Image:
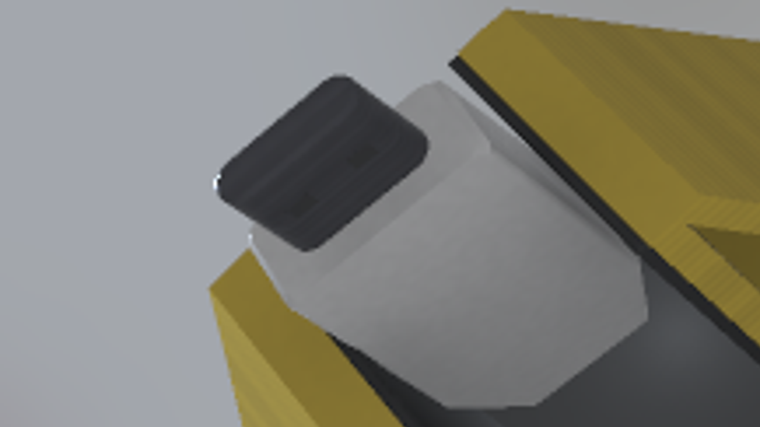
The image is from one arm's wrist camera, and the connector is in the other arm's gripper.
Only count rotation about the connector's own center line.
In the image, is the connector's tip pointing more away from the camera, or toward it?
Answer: Toward

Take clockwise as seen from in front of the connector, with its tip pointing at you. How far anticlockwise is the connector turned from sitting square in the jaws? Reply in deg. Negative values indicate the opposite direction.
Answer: -6.4
